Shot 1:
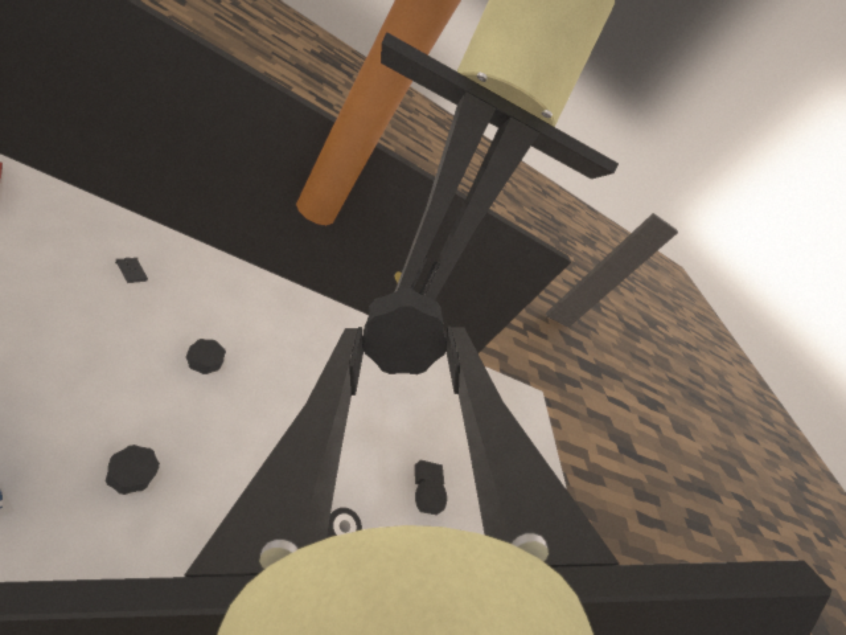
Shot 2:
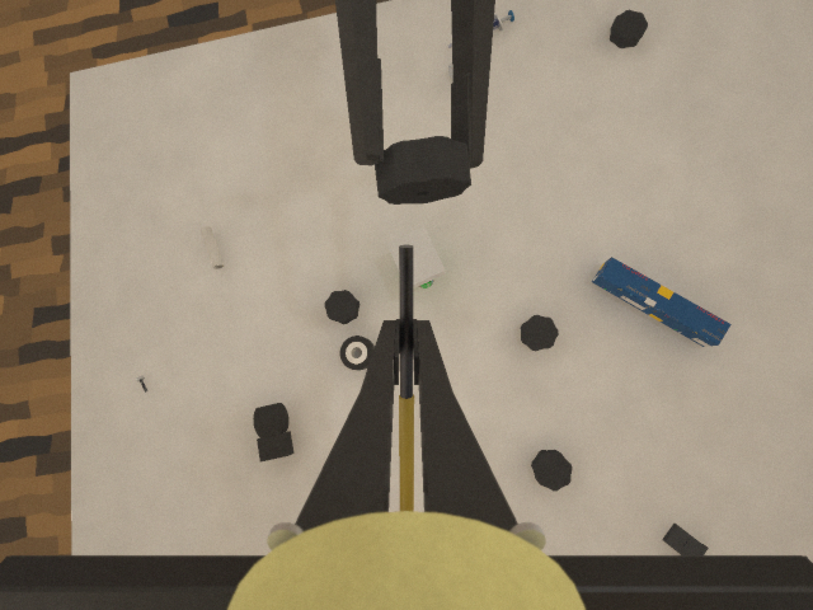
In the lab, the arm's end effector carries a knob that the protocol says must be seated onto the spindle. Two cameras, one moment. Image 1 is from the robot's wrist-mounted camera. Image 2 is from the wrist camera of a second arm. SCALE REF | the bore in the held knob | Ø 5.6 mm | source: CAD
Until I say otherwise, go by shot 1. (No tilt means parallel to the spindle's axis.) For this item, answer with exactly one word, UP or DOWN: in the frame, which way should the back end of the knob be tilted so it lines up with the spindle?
UP
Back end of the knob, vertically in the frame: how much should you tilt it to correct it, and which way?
21°, up
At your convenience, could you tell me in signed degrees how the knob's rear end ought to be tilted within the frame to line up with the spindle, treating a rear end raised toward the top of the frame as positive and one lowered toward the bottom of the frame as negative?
+21°
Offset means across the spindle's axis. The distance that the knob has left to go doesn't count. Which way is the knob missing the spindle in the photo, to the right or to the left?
It's missing it to the left.
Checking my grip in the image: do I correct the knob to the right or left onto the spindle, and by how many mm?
Right, 7.3 mm
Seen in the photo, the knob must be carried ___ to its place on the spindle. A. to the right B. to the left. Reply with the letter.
A
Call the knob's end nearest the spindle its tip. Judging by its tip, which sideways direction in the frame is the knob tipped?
Right
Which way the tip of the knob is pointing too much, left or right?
It points too much to the right.
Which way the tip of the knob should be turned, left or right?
It should be turned to the left.
